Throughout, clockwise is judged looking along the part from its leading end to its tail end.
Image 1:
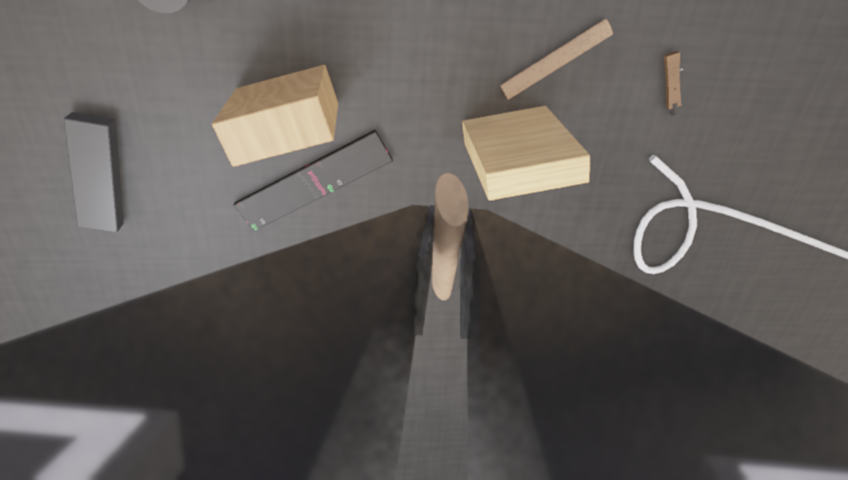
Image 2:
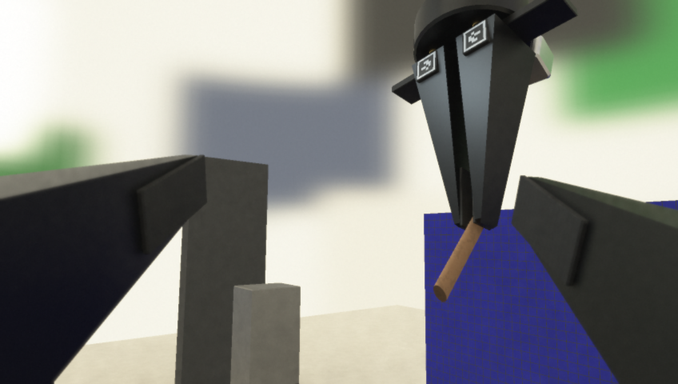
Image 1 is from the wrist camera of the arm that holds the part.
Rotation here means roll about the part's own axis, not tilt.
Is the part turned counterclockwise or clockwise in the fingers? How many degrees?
clockwise, 15°

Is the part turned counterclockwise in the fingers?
no
